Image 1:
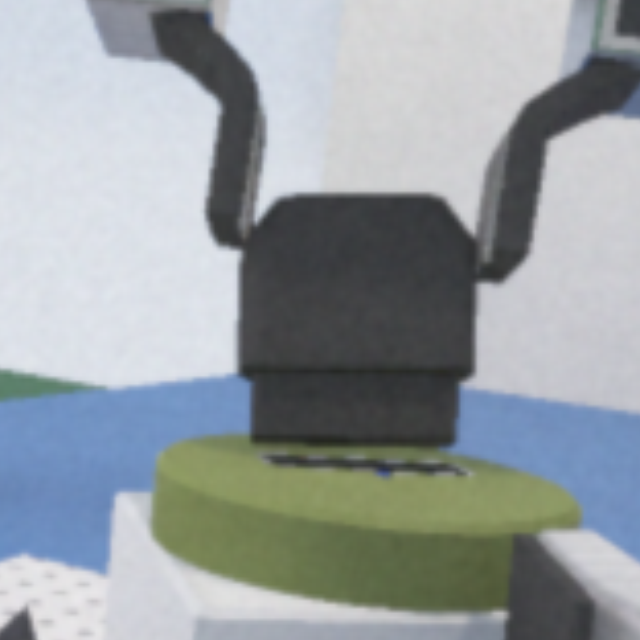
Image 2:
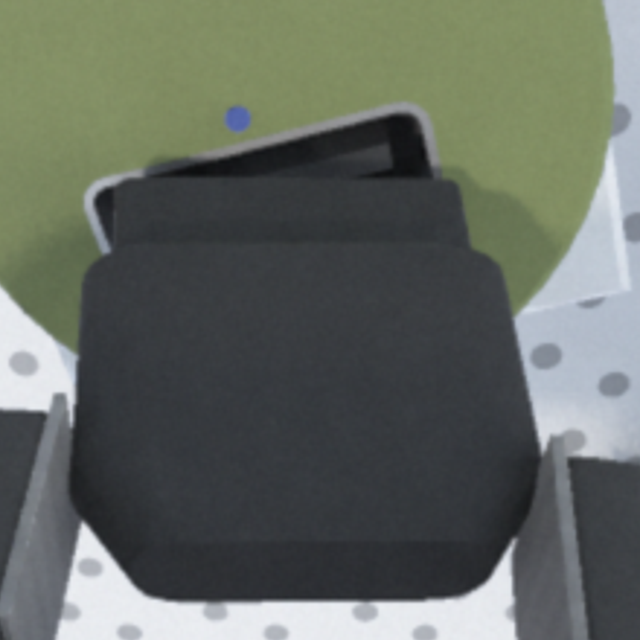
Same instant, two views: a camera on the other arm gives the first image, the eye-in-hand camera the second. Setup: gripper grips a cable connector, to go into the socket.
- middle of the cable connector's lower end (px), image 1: (352, 442)
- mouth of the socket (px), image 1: (365, 465)
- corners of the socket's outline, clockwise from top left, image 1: (258, 454), (449, 464), (473, 476), (274, 466)
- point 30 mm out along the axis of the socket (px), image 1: (397, 234)
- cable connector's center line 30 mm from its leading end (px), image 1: (358, 223)
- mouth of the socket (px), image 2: (260, 192)
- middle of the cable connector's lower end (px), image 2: (286, 208)
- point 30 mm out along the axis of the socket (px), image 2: (242, 399)
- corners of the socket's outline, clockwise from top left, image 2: (87, 191), (417, 106), (437, 192), (118, 269)
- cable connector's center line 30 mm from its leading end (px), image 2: (310, 537)
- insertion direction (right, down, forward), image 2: [0.06, -0.55, 0.83]
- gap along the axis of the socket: 2.8 mm
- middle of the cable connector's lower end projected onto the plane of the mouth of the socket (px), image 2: (287, 193)
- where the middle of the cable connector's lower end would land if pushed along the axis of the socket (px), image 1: (349, 463)
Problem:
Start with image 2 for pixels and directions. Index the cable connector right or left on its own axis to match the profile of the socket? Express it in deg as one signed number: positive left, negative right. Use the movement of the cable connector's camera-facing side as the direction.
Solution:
+19
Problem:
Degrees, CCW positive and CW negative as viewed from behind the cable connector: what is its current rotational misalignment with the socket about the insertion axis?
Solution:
-19°
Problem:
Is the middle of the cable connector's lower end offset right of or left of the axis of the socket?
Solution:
right
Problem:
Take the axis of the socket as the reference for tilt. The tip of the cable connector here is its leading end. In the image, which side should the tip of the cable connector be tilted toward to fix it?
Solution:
Right
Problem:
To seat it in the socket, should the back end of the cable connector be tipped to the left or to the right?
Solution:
left
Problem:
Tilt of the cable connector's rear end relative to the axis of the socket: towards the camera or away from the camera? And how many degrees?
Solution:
away, 20°
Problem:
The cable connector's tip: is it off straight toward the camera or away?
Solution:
Toward, by 20°.
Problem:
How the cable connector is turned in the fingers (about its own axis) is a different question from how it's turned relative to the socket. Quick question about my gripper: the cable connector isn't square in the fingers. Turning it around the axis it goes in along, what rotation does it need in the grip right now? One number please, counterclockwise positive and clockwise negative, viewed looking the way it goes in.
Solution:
2°
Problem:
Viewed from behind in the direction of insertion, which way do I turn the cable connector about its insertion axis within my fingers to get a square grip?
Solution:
Anticlockwise
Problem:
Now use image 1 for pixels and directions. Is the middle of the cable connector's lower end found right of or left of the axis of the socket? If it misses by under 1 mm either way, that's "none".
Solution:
left
